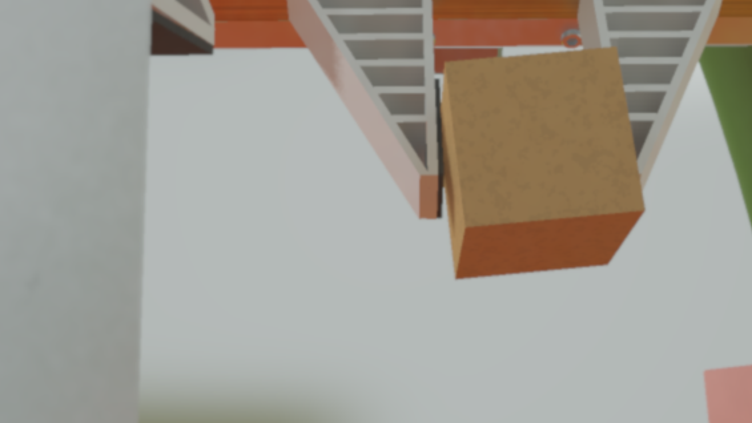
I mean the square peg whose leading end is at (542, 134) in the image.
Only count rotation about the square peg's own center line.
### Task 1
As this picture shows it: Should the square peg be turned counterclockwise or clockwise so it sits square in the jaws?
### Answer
clockwise

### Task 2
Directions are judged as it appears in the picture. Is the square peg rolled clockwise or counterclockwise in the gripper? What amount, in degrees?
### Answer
5 degrees counterclockwise
